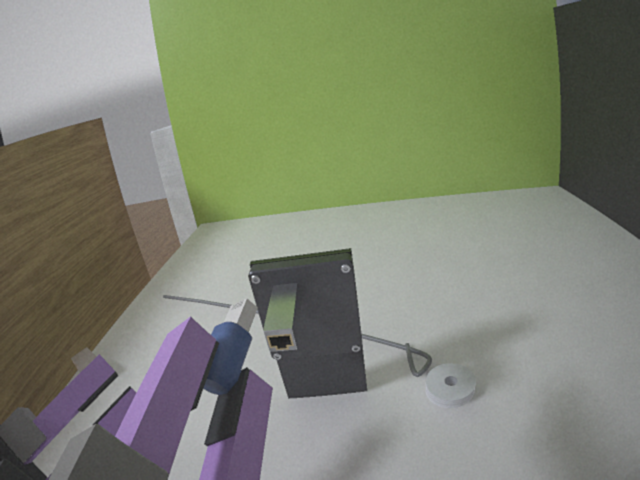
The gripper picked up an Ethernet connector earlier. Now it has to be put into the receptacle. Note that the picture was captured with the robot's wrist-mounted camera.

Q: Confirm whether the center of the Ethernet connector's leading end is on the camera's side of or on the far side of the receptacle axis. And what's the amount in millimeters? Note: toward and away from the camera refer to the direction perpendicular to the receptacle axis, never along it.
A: 39 mm to the camera's side
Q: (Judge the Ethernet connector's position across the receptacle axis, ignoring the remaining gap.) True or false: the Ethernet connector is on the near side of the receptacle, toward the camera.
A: True
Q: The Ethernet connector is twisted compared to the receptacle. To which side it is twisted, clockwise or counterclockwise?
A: Counterclockwise
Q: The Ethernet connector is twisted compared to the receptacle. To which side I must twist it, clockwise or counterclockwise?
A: Clockwise
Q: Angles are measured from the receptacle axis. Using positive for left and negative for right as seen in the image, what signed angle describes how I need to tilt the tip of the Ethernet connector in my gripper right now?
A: 6°
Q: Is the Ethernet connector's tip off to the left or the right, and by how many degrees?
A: The right, 6°
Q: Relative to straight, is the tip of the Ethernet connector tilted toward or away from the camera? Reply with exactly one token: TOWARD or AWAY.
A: TOWARD
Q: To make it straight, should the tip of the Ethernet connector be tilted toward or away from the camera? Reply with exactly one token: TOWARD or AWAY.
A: AWAY
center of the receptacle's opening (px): (280, 340)
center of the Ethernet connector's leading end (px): (244, 306)
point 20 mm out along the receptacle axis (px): (276, 365)
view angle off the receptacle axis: 41 deg
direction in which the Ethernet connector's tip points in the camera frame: [0.18, -0.63, 0.75]
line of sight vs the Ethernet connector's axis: 55 deg
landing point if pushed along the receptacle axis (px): (254, 275)
